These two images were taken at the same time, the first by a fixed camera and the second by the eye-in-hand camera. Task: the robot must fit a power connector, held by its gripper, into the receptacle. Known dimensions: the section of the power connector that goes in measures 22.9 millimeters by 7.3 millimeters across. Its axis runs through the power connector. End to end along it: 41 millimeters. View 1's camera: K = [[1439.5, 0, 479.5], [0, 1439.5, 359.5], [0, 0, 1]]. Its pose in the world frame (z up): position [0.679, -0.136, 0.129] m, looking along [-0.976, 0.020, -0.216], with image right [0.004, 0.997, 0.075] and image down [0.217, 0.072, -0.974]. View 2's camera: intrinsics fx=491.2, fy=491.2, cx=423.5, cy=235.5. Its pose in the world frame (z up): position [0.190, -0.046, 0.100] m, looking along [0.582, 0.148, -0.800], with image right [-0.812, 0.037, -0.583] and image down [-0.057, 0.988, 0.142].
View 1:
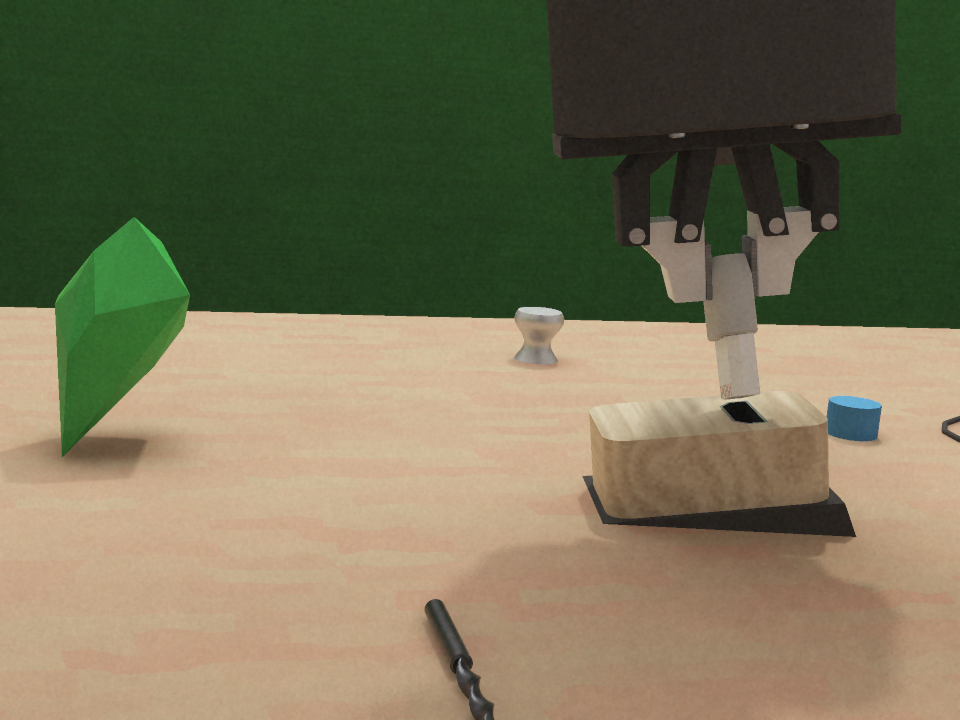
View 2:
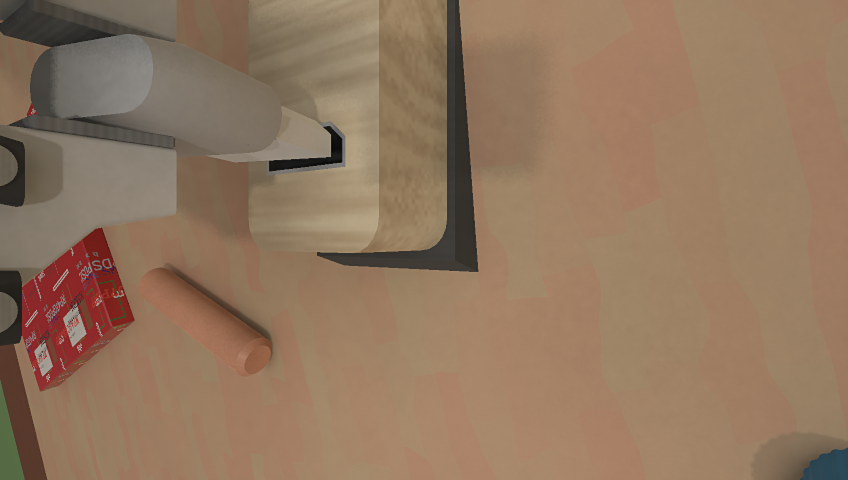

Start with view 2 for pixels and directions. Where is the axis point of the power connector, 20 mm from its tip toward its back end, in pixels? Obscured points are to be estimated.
[209, 118]
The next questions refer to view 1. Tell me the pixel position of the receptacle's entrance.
[741, 412]
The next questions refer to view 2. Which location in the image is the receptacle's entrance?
[303, 149]
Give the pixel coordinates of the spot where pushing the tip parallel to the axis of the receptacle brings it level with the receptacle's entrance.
[301, 145]
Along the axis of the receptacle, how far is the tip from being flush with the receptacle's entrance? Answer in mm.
5 mm
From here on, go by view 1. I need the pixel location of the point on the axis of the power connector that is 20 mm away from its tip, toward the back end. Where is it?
[731, 329]
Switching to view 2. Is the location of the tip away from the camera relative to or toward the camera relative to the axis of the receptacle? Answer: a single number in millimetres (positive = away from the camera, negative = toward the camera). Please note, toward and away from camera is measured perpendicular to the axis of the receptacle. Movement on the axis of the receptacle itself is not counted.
1
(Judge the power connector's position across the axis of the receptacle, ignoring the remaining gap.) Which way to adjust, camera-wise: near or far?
Near.
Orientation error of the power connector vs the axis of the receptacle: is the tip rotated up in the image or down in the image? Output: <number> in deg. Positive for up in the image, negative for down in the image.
-5
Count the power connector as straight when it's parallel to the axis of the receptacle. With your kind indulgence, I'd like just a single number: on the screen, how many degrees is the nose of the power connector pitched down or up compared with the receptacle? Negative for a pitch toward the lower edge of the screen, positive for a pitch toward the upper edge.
-5°
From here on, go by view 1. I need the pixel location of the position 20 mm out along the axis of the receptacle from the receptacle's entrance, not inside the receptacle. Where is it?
[739, 345]
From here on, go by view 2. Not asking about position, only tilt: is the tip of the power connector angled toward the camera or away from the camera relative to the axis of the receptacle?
away
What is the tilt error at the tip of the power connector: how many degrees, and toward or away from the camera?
16° away from the camera
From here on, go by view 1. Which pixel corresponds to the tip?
[739, 397]
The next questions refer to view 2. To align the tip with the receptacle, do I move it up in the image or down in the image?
down
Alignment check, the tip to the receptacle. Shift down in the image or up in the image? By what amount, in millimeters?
down, 1 mm
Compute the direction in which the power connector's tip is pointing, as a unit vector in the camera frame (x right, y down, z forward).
[0.33, 0.01, 0.95]
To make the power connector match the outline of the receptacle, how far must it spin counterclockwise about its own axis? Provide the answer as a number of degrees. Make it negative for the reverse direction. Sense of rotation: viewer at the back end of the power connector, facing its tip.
0
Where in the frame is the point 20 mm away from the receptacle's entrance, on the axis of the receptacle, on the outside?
[214, 133]
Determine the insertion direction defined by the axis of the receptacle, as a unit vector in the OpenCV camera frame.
[0.59, 0.00, 0.81]
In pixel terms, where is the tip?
[282, 142]
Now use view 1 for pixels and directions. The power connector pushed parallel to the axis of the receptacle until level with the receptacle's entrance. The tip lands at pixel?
[739, 413]
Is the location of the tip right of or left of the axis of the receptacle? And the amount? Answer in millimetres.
left, 1 mm
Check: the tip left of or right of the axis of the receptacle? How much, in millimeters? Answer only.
left, 1 mm
